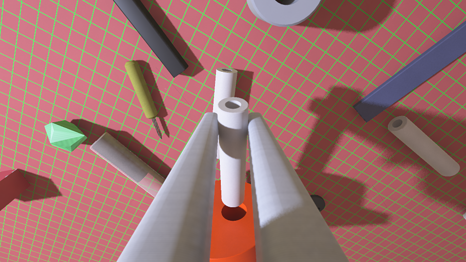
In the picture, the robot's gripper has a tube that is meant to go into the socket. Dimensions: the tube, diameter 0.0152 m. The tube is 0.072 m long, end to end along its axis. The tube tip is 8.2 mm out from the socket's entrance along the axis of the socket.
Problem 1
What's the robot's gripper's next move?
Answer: Tilt the tube's rear end 4.6° to the left and 10.9° further from the camera, pivoting on its tip. Move the tube 3.7 mm nearer to the camera. Then guide it straight in.
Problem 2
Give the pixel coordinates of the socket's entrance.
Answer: [234, 210]
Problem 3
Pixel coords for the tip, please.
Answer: [232, 197]
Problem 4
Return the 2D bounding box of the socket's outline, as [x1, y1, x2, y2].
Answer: [221, 201, 246, 220]
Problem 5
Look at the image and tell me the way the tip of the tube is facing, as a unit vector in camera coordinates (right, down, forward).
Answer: [0.00, 0.79, 0.61]
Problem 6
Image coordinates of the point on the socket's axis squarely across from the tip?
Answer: [232, 201]
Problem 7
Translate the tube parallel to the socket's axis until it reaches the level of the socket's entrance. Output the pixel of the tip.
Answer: [234, 206]
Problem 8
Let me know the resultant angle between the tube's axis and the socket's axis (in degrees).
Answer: 11.8
